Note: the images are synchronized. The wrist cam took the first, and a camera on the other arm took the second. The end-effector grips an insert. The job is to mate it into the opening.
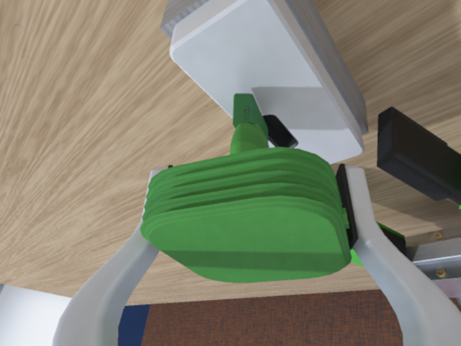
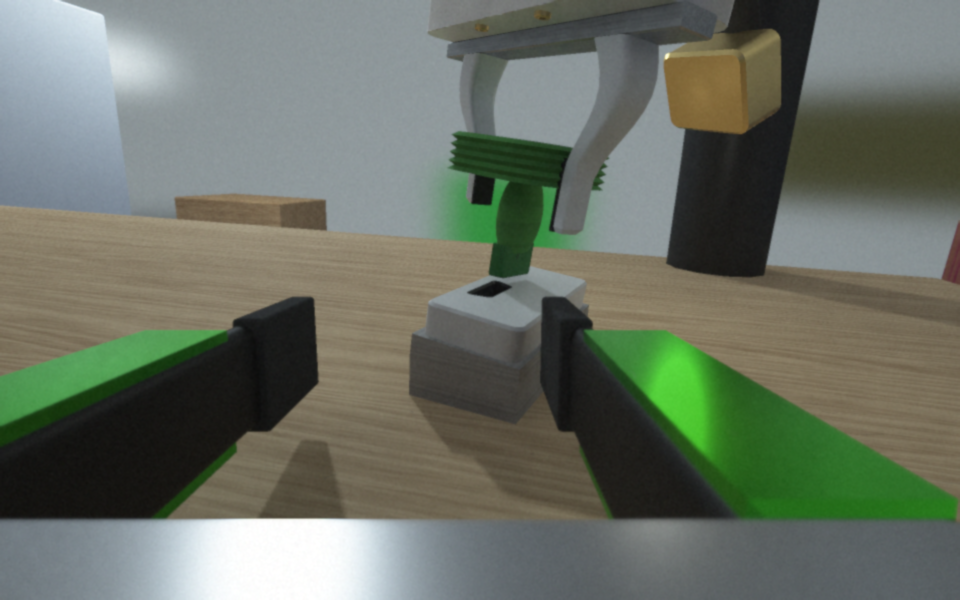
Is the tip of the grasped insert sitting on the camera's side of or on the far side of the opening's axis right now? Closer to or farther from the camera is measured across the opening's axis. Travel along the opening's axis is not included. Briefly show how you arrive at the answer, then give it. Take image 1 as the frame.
Image 1: tip at [252, 113], opening at [277, 133]
Image 2: tip at [510, 274], opening at [491, 289]
Let g be the gap along the axis, d the offset away from image 1's camera, and s the offset to the right in image 1
s ≈ -8.5 mm
In image 1 it looks -7.6 mm out along the axis: 0.77 g + 0.64 d + 0.03 s = -7.6
In image 2 it looks 6.9 mm out along the axis: 0.96 g - 0.17 d - 0.22 s = 6.9
Solving: g = 2.6 mm, d = -14.7 mm
Answer: Camera's side
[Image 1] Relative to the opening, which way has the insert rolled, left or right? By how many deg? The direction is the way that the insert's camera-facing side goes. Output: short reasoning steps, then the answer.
Across its tip, its midline runs from [244, 115] to [260, 111]
Matched to the opening, that would run from [245, 116] to [259, 109]
So it's rolled about 14° right
Answer: Right, 14°
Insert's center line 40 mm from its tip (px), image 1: [253, 220]
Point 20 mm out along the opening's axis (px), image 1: [279, 178]
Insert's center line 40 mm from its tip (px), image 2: [528, 170]
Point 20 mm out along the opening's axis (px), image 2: [500, 235]
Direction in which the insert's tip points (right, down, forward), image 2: [-0.14, 0.94, 0.30]
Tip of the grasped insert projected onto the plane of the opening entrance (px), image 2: [509, 280]
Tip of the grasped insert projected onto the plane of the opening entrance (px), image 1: [252, 107]
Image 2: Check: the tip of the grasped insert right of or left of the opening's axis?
Right
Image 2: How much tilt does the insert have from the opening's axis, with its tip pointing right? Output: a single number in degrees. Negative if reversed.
0
